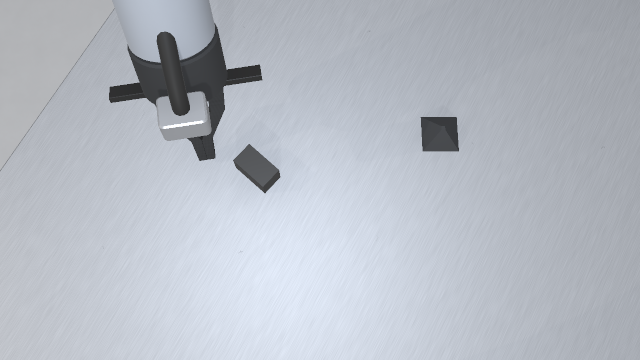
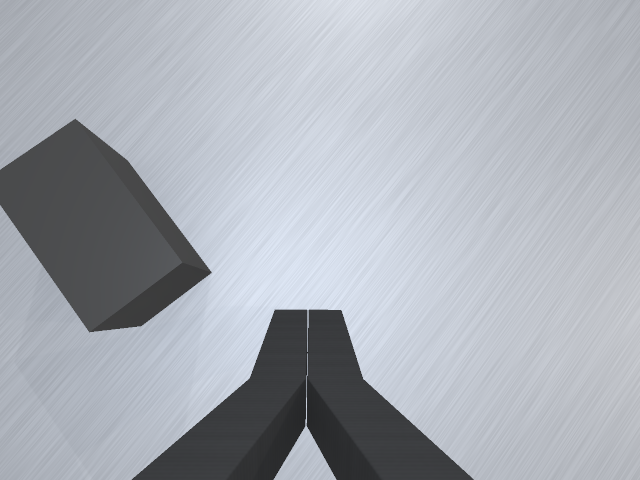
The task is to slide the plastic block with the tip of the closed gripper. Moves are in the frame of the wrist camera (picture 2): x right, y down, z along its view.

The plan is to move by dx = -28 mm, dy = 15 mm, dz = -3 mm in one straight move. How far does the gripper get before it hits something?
All the way
